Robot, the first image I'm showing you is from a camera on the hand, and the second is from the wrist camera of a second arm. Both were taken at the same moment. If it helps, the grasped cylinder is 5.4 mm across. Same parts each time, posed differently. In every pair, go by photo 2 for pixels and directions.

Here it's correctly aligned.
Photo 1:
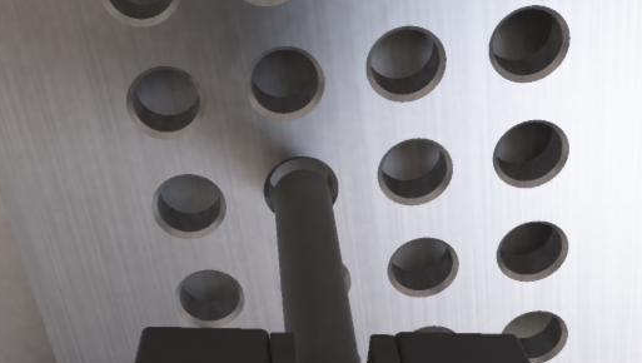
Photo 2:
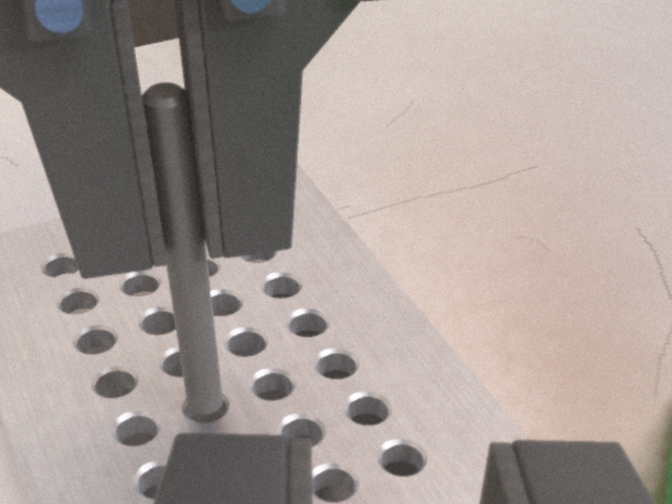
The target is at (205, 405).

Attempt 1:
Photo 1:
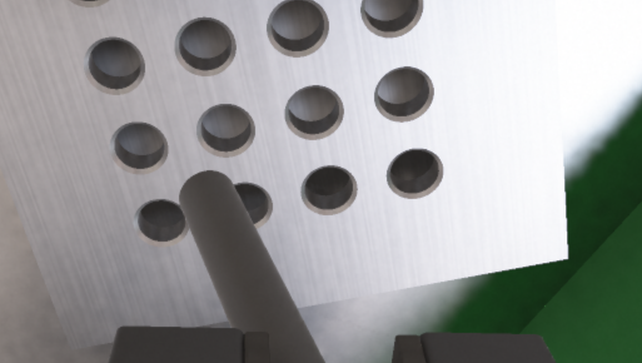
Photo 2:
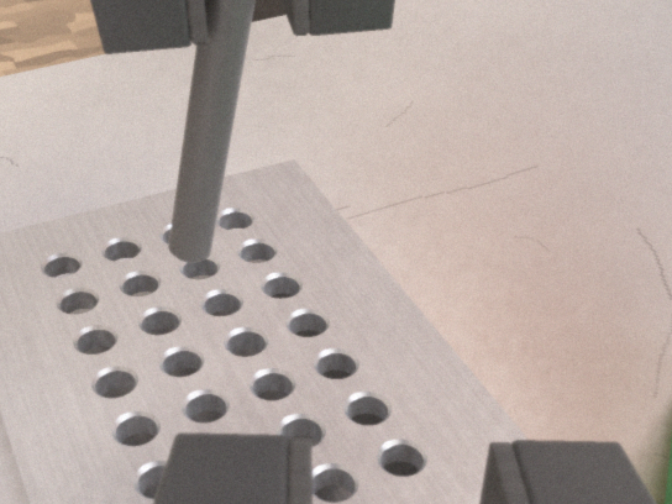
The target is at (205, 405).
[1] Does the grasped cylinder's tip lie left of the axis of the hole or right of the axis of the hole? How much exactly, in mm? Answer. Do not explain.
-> Right, 0.4 mm
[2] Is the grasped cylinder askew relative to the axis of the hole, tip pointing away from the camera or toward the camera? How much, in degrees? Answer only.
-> Toward, 0.6°
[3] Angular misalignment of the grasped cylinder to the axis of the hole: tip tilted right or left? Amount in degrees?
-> Left, 13.5°
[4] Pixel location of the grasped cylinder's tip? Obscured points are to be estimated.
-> (188, 253)
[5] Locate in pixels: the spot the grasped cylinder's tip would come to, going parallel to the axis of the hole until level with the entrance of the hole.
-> (209, 417)
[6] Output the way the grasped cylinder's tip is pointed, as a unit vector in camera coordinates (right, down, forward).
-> [-0.22, 0.71, 0.66]

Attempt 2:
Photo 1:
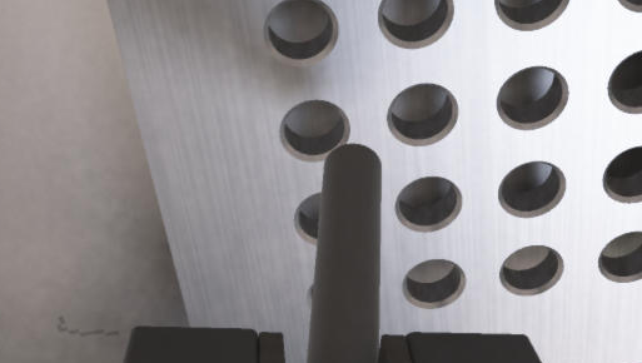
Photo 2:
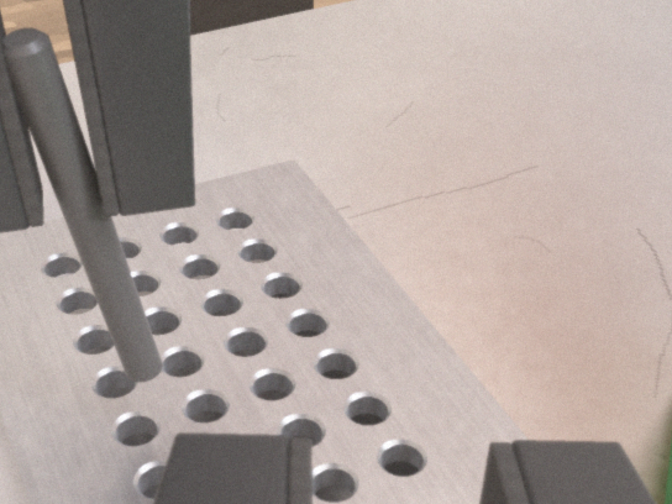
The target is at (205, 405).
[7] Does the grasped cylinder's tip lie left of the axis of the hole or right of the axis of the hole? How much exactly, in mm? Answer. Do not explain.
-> Left, 7.9 mm
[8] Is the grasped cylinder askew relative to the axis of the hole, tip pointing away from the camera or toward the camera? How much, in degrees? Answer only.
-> Away, 2.0°
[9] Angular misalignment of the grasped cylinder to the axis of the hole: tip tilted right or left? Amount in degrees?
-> Right, 6.8°
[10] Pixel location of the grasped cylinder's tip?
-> (145, 371)
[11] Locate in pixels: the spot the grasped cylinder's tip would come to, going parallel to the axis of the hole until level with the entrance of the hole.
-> (153, 416)
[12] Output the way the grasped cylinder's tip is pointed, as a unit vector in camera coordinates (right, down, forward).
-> [0.11, 0.65, 0.75]

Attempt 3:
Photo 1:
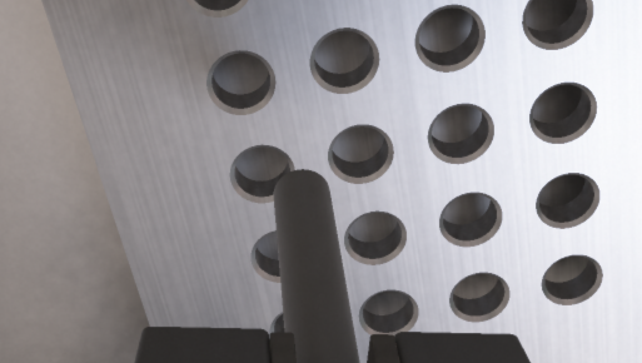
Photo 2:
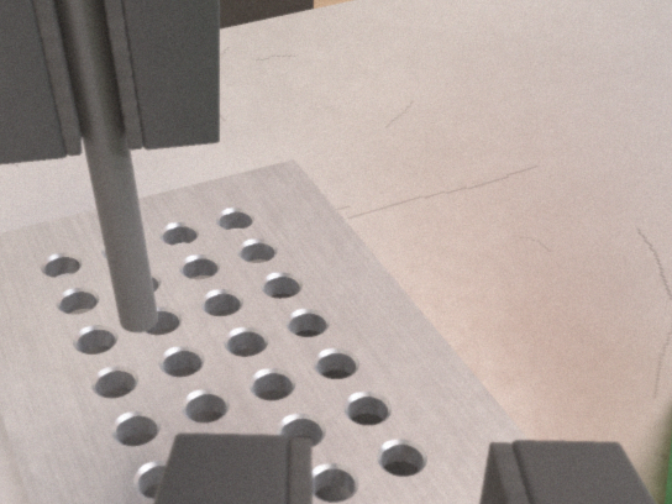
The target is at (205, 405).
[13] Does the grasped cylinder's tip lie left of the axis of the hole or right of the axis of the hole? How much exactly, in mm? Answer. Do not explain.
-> Left, 7.6 mm
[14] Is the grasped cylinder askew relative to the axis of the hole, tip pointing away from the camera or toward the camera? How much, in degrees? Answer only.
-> 0.0°
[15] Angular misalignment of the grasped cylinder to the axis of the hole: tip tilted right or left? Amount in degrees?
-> 0.0°
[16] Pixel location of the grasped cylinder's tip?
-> (139, 324)
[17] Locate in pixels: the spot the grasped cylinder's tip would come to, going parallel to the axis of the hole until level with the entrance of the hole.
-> (153, 397)
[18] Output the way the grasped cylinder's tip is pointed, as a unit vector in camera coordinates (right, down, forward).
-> [0.00, 0.70, 0.72]

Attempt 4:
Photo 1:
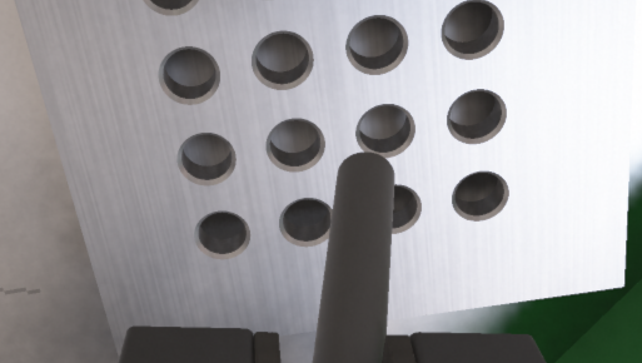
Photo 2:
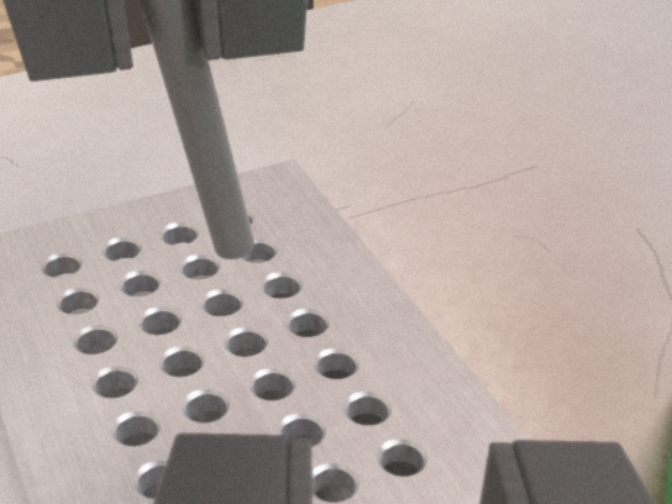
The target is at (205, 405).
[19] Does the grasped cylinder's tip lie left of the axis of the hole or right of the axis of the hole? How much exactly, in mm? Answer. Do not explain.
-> Right, 6.6 mm
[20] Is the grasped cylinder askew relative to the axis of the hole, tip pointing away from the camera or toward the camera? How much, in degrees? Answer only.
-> Away, 5.3°
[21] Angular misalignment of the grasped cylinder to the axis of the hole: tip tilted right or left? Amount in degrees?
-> Right, 8.3°
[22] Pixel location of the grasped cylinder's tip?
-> (235, 249)
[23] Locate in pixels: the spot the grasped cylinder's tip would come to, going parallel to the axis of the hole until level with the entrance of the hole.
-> (248, 397)
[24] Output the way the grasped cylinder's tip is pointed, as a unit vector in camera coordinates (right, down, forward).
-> [0.13, 0.61, 0.78]

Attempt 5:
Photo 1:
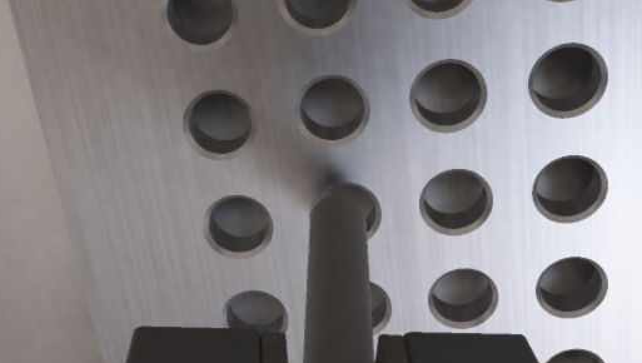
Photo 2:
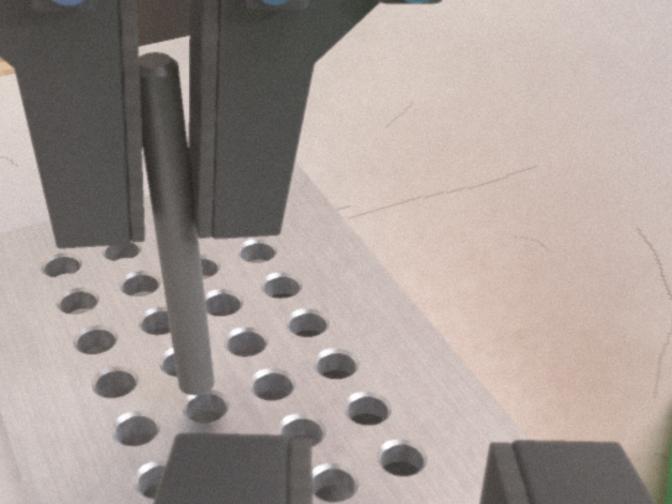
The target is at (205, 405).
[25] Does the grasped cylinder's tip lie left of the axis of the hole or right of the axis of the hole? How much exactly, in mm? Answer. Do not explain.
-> Left, 0.9 mm
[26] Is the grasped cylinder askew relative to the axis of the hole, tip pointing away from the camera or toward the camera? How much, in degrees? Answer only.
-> Toward, 0.3°
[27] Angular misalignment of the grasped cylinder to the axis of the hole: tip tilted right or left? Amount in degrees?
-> Left, 0.2°
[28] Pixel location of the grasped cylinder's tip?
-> (197, 386)
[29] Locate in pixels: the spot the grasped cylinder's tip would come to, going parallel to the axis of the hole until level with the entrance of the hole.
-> (199, 401)
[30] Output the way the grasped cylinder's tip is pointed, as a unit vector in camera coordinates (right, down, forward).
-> [0.00, 0.70, 0.71]
